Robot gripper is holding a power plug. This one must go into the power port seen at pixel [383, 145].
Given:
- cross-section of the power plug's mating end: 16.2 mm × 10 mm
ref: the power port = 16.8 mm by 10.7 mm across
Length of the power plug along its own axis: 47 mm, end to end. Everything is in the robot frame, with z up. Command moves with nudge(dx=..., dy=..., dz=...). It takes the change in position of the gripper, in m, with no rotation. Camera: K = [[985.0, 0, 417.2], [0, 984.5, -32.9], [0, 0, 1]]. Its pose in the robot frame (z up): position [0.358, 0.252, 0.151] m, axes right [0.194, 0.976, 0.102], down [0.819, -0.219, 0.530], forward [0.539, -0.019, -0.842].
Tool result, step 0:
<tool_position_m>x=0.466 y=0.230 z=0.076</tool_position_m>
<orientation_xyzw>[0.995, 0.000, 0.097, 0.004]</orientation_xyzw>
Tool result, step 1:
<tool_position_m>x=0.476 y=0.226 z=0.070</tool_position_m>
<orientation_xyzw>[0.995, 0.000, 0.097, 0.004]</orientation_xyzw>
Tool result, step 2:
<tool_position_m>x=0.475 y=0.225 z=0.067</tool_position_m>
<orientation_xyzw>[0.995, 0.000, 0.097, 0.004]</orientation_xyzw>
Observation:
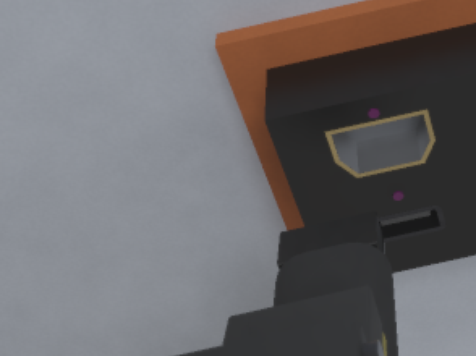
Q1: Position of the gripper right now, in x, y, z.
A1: x=0.475 y=0.225 z=0.067
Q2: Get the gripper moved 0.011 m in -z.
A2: nudge(dx=0.000, dy=0.000, dz=-0.011)
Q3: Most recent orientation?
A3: [0.995, 0.000, 0.097, 0.004]
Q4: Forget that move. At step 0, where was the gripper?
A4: x=0.466 y=0.230 z=0.076
